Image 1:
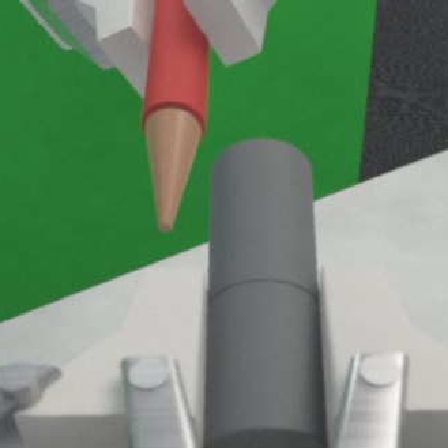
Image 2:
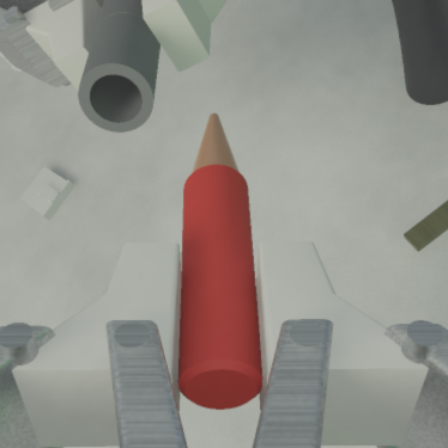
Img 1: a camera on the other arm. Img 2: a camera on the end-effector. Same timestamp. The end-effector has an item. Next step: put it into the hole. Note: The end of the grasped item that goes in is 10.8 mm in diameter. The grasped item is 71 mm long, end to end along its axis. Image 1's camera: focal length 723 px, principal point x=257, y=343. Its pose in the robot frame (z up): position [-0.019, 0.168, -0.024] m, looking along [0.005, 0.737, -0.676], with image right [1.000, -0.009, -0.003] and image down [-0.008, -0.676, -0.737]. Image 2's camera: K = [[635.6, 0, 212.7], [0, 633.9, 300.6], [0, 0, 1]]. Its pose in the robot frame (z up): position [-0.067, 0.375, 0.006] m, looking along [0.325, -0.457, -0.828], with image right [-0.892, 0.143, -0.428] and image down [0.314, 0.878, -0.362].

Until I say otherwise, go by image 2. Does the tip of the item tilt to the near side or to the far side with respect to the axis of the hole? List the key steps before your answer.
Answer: If it were straight, the item would be seen about 30° from end-on
It's seen about 32° from end-on
Its rear end leans 32 - 30 = 2° to the far side, so its tip points to the near side
Final answer: Near side

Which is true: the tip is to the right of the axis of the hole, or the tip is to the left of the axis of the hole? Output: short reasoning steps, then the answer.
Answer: Tip at x=214, y=117, hole at x=116, y=99
Gap along the axis ≈ 0.2 mm
Pushed straight in, it lands at x=214, y=117
Its miss has a component of 99.2 px right
Scale that way ≈ 4.63 px/mm
Offset = 99.2 / 4.63 = 21.4 mm
Final answer: Right

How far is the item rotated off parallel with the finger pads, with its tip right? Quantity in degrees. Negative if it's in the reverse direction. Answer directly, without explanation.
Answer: -1

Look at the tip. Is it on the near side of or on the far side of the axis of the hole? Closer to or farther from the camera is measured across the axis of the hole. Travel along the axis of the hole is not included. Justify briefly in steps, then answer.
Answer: Image 2: tip at x=214, y=117, hole at x=116, y=99
Image 1: tip at x=164, y=228, hole at x=261, y=175
Let g be the gap along the axis, d the offset away from image 2's camera, and s the offset to the right in image 2
s ≈ 21.4 mm
In image 2 it looks -1.6 mm out along the axis: 0.5 g + 0.86 d - 0.13 s = -1.6
In image 1 it looks -8.7 mm out along the axis: 0.74 g - 0.56 d - 0.38 s = -8.7
Solving: g = 0.2 mm, d = 1.3 mm
Final answer: Far side

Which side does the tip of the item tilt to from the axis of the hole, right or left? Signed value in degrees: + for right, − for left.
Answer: -1

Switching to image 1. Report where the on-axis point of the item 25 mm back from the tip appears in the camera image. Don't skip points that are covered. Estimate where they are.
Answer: x=173, y=129

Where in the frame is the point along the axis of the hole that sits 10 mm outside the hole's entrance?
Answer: x=260, y=130

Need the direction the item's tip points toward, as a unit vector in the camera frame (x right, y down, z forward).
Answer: [0.00, 0.85, -0.52]

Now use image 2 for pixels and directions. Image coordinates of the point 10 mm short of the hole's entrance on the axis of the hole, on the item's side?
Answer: x=111, y=124

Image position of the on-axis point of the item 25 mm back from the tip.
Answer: x=215, y=189

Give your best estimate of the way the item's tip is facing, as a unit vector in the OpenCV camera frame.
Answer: [-0.01, -0.75, 0.66]

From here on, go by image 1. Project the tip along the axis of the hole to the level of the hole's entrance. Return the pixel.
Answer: x=164, y=229
